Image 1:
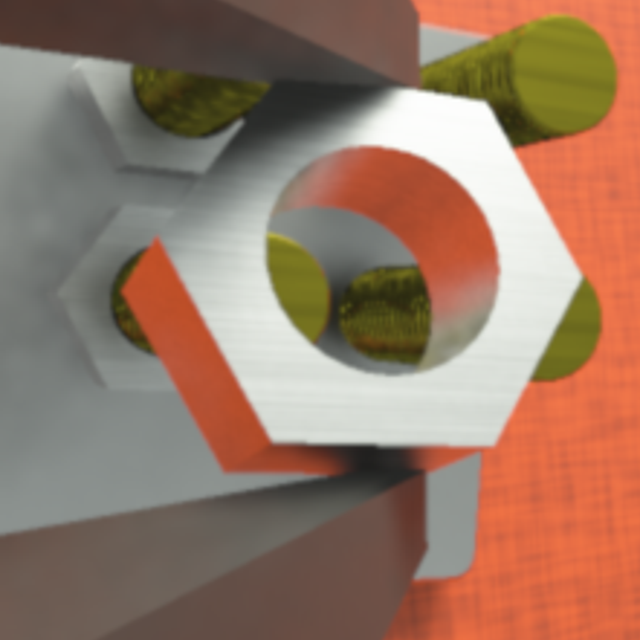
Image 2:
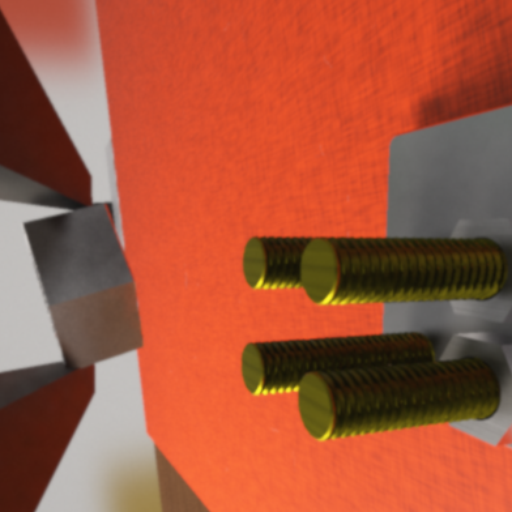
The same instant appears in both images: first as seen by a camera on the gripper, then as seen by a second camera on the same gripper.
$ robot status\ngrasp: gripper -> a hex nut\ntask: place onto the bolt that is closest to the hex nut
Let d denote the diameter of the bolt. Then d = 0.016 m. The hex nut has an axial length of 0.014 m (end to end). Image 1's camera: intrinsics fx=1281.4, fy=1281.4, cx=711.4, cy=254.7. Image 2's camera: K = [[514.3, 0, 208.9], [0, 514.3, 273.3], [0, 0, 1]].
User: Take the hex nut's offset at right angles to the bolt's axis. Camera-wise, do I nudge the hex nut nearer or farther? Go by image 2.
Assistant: farther
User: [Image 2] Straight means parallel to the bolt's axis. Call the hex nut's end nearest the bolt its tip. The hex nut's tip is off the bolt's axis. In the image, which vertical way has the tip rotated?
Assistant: Up
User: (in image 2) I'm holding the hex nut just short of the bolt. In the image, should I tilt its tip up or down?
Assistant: Down
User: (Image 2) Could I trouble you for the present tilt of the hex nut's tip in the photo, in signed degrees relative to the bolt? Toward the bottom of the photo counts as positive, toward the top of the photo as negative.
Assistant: -15°
